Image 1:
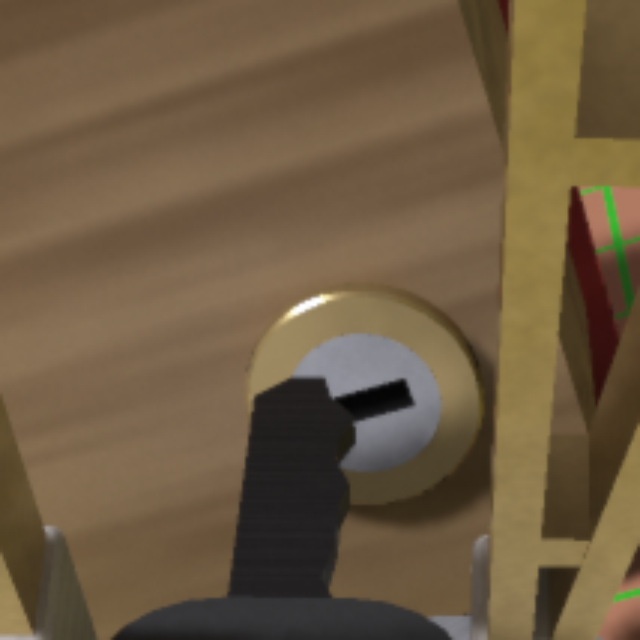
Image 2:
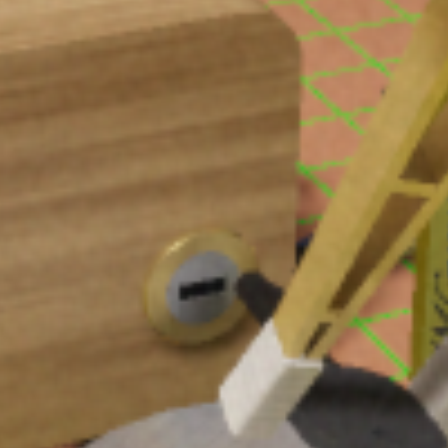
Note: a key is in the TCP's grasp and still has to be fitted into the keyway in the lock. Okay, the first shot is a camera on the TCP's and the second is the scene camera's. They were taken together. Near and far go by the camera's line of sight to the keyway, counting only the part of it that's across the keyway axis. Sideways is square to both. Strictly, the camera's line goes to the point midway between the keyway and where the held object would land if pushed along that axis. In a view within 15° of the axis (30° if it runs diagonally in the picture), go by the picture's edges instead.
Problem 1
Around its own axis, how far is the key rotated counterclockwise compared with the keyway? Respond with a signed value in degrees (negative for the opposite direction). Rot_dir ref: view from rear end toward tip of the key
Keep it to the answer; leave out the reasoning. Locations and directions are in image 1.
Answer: -18
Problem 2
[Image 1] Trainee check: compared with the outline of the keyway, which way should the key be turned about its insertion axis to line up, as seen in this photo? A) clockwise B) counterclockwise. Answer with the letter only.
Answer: B
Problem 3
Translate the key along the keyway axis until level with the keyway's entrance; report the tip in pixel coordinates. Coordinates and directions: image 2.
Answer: x=206, y=228
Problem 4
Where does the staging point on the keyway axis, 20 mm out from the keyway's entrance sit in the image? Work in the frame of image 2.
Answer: x=248, y=341
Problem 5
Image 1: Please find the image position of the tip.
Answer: x=309, y=389
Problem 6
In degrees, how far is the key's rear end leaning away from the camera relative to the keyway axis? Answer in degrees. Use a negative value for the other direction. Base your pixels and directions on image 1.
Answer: 3
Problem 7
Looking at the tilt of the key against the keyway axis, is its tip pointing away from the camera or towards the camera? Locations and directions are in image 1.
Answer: towards
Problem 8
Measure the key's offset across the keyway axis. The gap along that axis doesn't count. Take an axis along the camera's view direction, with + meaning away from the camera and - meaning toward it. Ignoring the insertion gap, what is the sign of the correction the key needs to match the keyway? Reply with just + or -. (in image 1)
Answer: +
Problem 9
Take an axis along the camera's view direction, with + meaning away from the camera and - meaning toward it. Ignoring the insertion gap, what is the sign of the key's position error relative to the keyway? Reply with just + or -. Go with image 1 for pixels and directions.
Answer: -
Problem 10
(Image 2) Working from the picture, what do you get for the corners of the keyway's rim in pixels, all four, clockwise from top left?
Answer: x=179, y=285, x=226, y=275, x=226, y=290, x=179, y=300
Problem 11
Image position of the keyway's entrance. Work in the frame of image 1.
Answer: x=364, y=404
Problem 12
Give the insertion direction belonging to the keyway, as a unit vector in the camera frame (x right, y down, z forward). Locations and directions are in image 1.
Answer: [0.00, -0.65, 0.76]
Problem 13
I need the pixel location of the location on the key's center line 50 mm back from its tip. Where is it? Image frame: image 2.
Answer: x=377, y=440
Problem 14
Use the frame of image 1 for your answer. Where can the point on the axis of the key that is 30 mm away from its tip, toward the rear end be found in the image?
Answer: x=288, y=612
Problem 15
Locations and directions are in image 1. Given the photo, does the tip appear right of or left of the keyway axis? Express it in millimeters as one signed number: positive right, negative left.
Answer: -5.0
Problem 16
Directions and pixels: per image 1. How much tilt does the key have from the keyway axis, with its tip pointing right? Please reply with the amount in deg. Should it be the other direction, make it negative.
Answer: -1
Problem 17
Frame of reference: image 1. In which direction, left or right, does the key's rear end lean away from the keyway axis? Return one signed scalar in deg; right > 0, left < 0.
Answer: 1
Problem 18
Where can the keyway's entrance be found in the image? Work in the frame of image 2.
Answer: x=203, y=288
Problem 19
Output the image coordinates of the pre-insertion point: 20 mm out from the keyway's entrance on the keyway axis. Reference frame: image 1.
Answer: x=353, y=516
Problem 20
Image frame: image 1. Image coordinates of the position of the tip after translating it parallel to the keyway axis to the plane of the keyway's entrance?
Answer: x=323, y=289
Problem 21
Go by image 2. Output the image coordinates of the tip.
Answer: x=250, y=276
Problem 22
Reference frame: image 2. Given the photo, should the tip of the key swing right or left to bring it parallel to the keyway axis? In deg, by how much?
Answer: left, 2 degrees
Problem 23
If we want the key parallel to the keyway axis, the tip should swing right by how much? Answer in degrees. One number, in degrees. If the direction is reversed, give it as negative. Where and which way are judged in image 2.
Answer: -2
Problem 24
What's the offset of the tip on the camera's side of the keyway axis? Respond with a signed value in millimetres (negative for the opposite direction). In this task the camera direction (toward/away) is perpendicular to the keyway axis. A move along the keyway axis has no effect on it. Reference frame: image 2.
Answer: 9.6
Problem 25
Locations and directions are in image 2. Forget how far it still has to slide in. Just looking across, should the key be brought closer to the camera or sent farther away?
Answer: farther away
